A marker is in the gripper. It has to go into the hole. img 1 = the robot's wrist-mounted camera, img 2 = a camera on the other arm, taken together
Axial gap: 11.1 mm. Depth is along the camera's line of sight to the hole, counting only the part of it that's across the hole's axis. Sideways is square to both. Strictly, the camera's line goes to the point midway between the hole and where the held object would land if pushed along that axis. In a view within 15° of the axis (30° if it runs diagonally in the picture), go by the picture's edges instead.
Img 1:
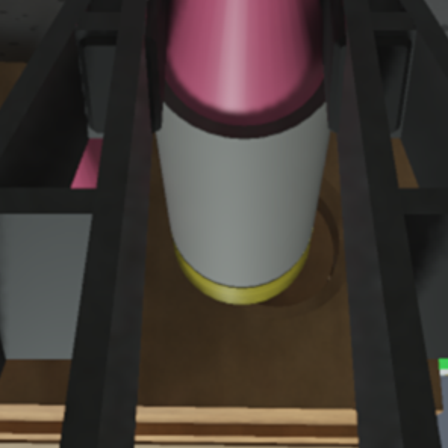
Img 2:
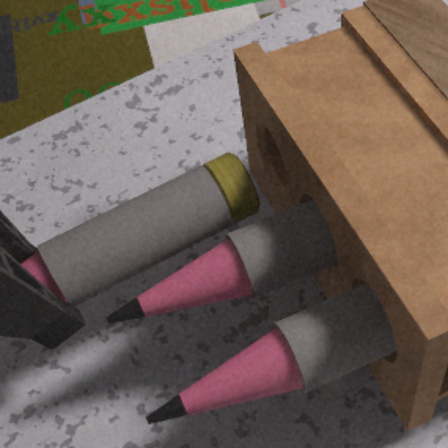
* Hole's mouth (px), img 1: (277, 236)
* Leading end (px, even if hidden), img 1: (241, 235)
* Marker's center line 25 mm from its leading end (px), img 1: (242, 170)
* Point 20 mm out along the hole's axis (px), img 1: (295, 196)
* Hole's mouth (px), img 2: (272, 160)
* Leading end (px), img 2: (245, 181)
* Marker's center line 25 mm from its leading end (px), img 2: (166, 220)
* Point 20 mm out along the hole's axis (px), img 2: (209, 184)
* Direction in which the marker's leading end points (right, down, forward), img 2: [0.85, -0.48, 0.21]
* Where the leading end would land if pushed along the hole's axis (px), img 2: (280, 167)
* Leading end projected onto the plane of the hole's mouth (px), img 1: (234, 255)
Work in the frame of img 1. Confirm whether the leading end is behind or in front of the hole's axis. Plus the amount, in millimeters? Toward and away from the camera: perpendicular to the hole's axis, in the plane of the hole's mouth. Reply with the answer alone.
5 mm in front
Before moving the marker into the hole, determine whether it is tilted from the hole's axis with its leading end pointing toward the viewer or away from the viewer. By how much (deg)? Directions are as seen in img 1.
0°
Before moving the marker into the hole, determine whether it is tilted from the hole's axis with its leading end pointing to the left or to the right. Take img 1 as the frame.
Right
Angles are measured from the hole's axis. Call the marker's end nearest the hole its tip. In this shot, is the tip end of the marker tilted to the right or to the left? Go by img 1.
It's tilted to the right.
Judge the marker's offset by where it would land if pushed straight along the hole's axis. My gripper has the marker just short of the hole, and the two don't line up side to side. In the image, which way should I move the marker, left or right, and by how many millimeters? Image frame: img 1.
Right, 5 mm
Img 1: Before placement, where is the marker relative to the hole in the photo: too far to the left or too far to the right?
It's too far to the left.
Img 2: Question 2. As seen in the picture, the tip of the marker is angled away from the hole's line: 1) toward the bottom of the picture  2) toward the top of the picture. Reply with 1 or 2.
2
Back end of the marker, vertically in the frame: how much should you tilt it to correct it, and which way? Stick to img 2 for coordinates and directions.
6°, up
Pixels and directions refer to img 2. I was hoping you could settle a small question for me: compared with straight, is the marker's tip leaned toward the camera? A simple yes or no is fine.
No
